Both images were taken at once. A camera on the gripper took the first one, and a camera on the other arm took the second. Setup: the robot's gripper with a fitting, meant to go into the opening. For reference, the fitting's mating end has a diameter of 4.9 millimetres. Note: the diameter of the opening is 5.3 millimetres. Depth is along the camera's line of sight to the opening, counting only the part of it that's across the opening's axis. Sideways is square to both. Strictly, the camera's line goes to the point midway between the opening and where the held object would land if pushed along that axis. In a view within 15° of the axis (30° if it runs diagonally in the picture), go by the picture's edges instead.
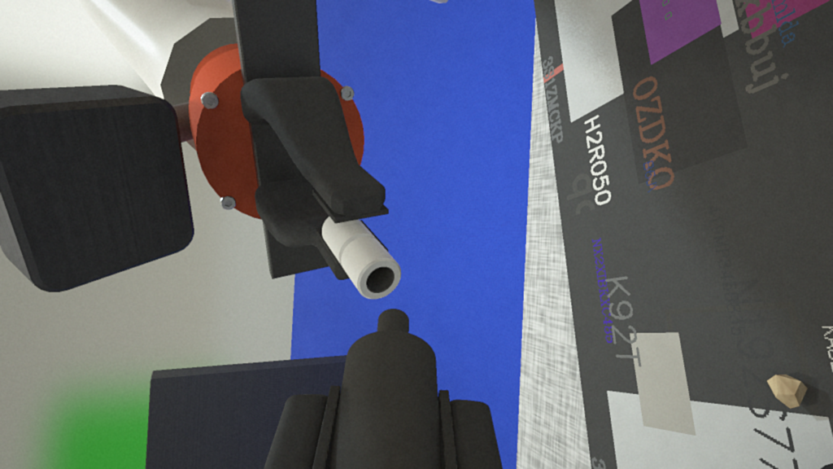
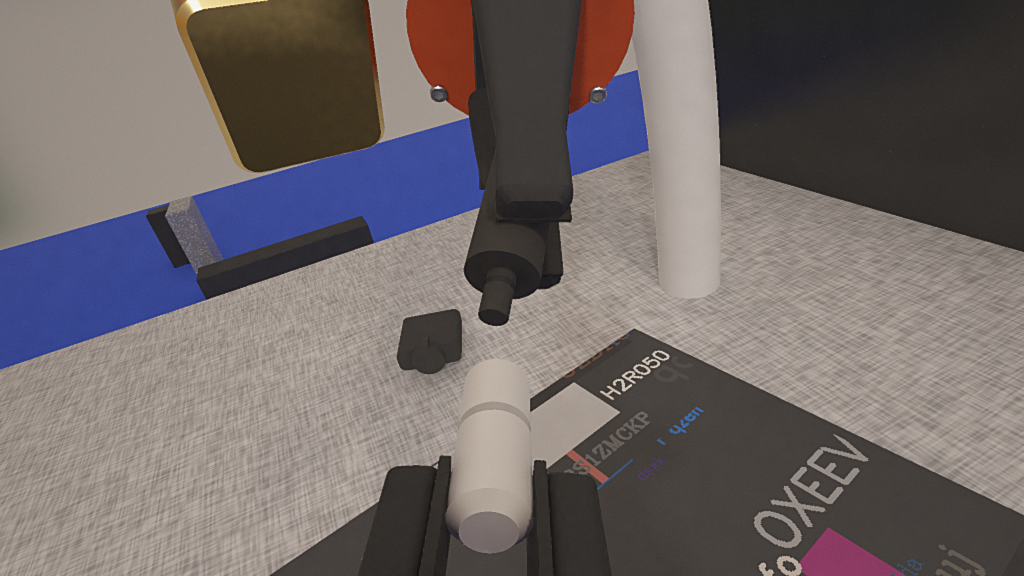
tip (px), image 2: [493, 317]
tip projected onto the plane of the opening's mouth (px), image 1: [364, 278]
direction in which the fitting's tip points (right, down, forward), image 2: [-0.15, 0.79, -0.59]
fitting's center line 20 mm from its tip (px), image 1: [387, 438]
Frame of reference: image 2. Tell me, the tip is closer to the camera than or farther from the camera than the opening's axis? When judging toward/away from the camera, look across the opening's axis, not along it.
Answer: closer
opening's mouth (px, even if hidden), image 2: [496, 384]
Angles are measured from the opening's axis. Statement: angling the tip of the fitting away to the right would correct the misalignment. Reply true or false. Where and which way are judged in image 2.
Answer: true
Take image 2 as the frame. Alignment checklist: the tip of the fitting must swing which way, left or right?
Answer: right
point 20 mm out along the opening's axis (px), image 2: [500, 313]
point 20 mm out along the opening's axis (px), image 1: [432, 347]
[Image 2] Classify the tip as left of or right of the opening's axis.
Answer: left
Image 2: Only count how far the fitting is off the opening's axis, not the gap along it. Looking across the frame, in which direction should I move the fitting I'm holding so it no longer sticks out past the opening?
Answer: To the right.
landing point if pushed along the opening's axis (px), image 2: [489, 364]
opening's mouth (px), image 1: [380, 280]
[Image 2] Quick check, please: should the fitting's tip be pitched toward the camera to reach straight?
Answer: Yes
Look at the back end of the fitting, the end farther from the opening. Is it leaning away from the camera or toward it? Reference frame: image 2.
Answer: Toward it
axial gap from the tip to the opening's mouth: 12.7 mm
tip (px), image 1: [393, 319]
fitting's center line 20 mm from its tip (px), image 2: [512, 225]
